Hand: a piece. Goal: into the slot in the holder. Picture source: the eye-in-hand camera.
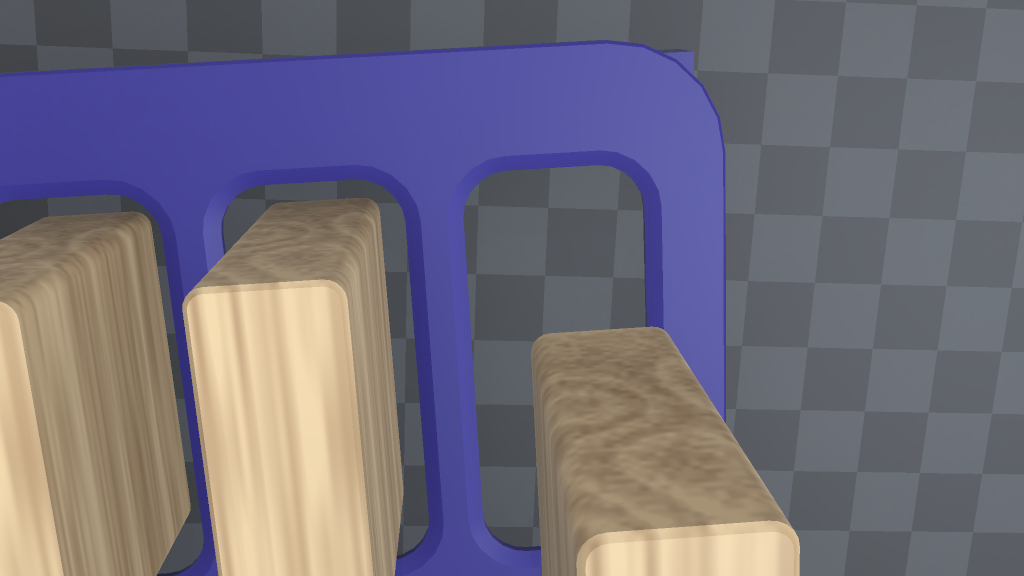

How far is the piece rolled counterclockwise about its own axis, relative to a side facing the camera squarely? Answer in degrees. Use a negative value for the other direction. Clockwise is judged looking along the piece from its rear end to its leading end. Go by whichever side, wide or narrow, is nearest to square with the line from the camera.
-13

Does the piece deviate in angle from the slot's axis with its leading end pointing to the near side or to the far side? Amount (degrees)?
0 degrees

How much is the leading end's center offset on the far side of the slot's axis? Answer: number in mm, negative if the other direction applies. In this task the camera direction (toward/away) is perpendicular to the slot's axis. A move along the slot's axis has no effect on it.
10.9

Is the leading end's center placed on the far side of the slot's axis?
Yes

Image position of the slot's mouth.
(561, 369)

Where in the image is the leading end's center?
(606, 517)

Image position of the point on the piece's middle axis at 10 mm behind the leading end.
(619, 560)

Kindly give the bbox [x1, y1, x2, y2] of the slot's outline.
[460, 163, 653, 557]

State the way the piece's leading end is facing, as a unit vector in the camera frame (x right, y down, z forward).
[-0.05, -0.26, 0.96]

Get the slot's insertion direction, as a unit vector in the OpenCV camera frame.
[-0.05, -0.25, 0.97]

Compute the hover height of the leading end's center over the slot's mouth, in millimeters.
22.0

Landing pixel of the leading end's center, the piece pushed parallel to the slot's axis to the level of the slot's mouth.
(584, 443)
